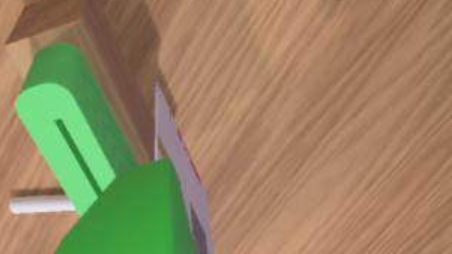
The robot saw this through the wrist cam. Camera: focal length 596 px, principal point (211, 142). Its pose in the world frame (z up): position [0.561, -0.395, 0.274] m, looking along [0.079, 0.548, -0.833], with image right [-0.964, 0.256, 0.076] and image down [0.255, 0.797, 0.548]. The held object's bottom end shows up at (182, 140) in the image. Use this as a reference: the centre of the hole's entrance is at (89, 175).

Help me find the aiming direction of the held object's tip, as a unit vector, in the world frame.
[0.00, 0.00, -1.00]
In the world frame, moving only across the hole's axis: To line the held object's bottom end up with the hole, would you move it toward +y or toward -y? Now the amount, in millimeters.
6 mm +y
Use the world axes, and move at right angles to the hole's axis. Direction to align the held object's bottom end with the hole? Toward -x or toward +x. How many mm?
40 mm +x
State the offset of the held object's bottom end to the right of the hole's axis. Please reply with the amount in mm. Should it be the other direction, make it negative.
35
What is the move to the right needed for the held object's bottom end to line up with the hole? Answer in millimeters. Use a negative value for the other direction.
-35
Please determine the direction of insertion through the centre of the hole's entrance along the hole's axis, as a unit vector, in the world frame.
[0.00, 0.00, -1.00]
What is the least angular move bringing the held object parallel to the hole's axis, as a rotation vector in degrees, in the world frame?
[0, 0, 0]
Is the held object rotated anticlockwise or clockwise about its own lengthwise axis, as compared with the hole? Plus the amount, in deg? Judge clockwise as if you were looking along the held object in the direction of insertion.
0°
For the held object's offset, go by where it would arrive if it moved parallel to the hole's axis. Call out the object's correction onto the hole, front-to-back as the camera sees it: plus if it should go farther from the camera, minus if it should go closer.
+20 mm
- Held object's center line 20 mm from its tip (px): (184, 171)
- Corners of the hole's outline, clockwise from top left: (53, 120), (61, 118), (120, 224), (114, 226)
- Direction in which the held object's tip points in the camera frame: [-0.08, -0.55, 0.83]
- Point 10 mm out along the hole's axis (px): (87, 191)
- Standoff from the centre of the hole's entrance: 1 mm
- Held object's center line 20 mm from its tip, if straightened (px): (184, 171)
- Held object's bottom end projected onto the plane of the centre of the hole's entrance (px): (182, 138)
